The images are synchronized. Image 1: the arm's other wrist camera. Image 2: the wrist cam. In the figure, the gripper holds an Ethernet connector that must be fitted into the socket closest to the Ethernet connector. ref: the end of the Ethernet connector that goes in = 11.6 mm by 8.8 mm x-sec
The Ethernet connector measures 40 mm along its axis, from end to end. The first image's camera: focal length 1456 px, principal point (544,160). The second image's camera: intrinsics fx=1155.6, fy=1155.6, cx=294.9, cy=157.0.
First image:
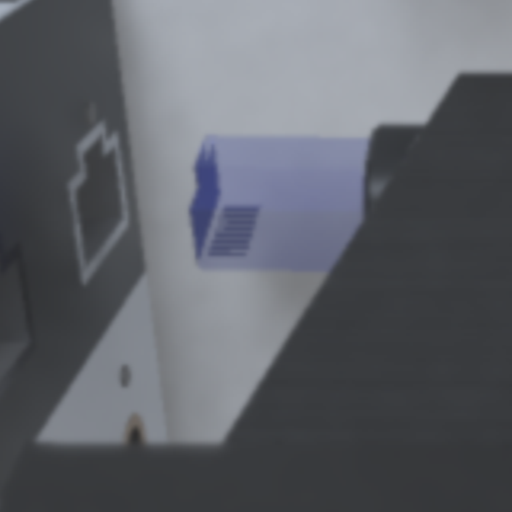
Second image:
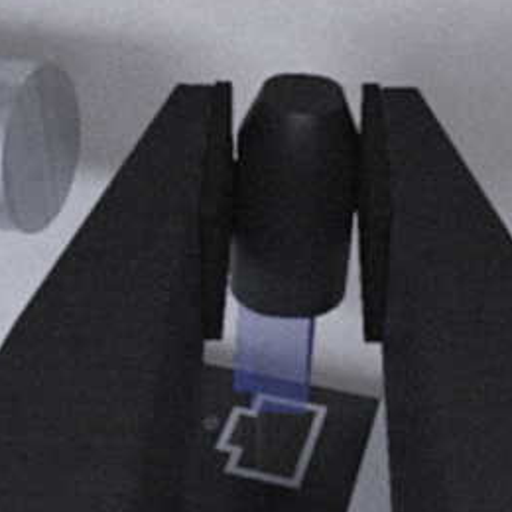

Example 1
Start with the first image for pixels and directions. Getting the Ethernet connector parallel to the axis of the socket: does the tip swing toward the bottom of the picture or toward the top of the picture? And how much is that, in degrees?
Down, 2 degrees
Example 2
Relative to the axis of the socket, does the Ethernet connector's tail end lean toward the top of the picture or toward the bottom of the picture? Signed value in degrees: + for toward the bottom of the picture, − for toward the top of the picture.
2
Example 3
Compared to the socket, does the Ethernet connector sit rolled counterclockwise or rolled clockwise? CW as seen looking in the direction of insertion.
Counterclockwise
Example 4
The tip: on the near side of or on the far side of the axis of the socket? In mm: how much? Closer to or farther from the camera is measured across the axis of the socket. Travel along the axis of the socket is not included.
Far side, 0.3 mm
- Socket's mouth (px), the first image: (100,205)
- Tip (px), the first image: (205,201)
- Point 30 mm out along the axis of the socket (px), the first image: (432,197)
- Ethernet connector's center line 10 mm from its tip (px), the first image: (316,202)
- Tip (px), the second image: (279,380)
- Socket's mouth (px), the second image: (277,438)
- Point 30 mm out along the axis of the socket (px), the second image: (282,244)
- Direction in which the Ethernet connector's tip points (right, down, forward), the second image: [-0.07, 0.85, 0.52]
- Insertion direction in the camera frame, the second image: [-0.03, 0.86, 0.52]
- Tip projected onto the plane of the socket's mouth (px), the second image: (278,436)
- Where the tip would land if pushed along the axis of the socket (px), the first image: (101,203)
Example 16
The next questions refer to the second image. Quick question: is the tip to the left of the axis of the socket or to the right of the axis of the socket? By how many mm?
Right, 0.1 mm
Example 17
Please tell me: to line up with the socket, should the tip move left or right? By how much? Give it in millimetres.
Left, 0.1 mm
